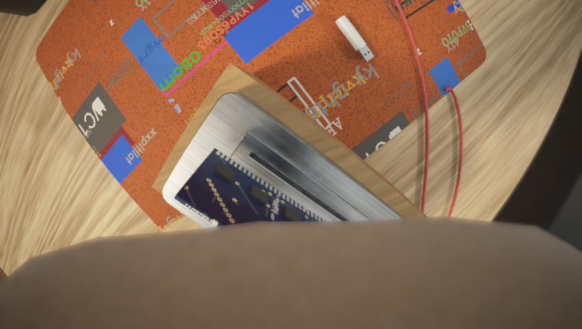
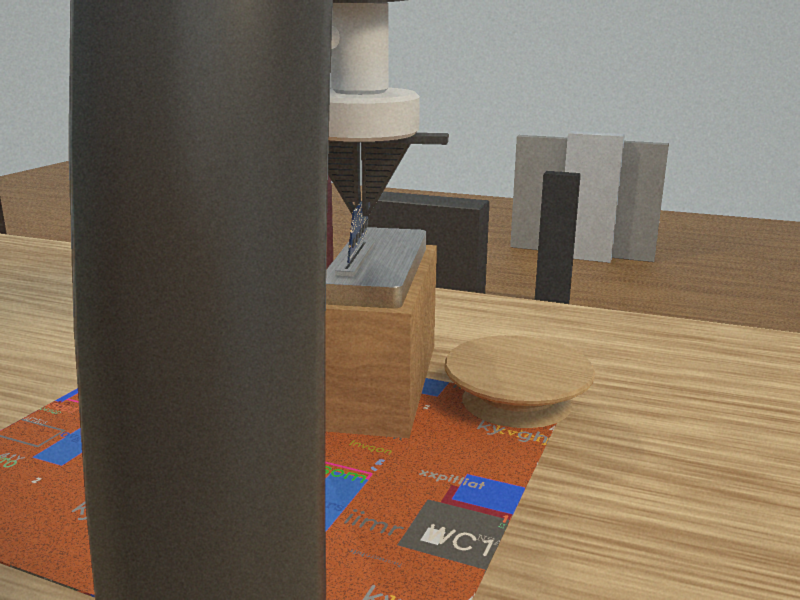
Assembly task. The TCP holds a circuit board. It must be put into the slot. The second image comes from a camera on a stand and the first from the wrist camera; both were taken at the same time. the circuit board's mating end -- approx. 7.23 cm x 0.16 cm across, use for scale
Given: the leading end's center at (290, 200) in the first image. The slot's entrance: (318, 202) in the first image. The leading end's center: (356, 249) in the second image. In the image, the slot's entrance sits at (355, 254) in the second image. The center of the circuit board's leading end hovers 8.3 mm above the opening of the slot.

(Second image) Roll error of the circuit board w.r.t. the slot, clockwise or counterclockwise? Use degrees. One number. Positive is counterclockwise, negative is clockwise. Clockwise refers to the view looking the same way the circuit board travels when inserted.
+1

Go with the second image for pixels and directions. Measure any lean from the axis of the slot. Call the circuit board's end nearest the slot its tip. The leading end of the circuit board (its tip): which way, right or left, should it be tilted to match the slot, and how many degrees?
Right, 7°

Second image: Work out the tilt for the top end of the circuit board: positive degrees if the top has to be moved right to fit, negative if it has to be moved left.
-7°

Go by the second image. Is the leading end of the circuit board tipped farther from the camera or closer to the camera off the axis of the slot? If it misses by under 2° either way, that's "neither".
neither

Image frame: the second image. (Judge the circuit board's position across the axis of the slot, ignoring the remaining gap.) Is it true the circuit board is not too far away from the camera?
Yes

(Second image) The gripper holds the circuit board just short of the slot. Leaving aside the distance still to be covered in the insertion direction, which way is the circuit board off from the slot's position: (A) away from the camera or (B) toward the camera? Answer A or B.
B
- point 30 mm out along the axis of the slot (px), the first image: (330, 238)
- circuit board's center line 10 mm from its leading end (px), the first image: (290, 213)
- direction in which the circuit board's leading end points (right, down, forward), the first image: [0.02, -0.38, 0.93]
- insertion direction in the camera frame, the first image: [-0.04, -0.28, 0.96]
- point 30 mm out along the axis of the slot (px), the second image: (355, 216)
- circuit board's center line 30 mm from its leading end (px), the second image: (361, 210)
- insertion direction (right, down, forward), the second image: [-0.01, 0.94, 0.34]
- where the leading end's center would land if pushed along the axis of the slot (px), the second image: (357, 259)
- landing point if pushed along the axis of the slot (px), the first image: (289, 192)

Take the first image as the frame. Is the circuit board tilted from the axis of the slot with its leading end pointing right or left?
right
